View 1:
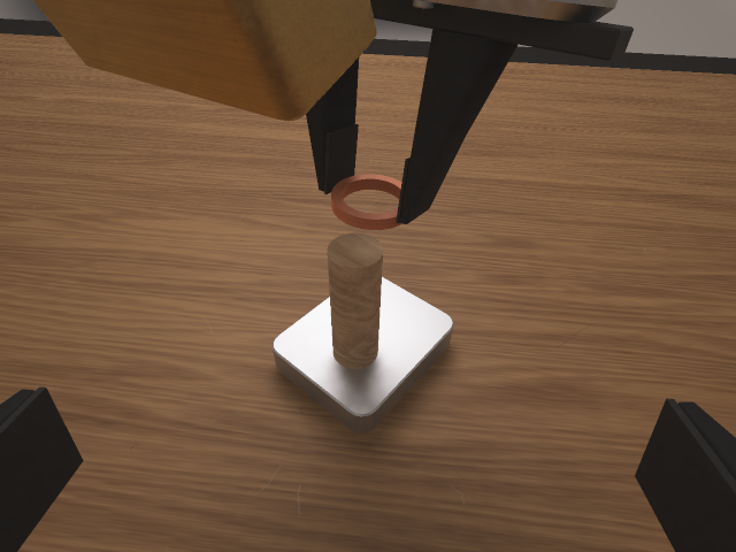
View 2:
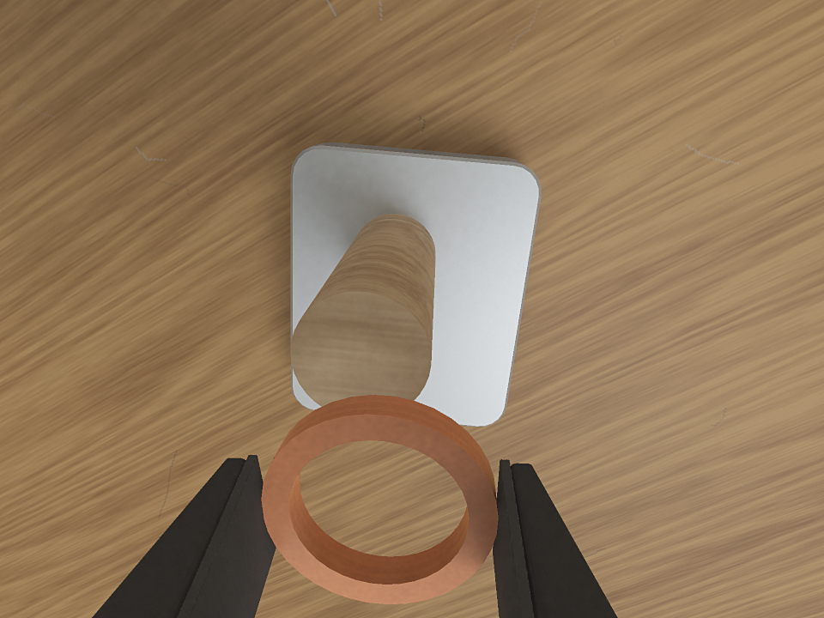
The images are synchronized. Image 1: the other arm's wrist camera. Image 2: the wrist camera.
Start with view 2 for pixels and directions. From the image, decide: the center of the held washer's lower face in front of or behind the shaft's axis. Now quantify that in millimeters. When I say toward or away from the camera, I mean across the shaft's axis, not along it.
Behind, 14 mm
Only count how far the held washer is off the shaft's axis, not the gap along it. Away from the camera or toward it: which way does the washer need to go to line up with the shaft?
toward
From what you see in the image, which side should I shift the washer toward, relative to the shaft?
The left
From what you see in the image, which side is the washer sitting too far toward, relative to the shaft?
The right
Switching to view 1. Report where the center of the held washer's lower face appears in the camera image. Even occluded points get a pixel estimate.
(372, 206)
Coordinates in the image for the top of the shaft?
(355, 249)
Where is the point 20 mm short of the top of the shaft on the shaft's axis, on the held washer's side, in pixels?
(355, 201)
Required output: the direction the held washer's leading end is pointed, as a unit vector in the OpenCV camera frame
[-0.06, 0.74, 0.67]
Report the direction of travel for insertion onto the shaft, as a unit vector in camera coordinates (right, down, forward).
[-0.03, 0.75, 0.66]
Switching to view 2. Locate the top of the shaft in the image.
(360, 358)
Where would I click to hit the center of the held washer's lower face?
(382, 491)
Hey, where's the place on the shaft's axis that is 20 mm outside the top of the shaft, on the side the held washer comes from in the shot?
(332, 442)
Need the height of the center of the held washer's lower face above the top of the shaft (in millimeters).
9 mm
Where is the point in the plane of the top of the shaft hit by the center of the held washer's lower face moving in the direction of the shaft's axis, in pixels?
(389, 451)
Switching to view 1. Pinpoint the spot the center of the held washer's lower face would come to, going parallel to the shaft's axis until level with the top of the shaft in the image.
(371, 225)
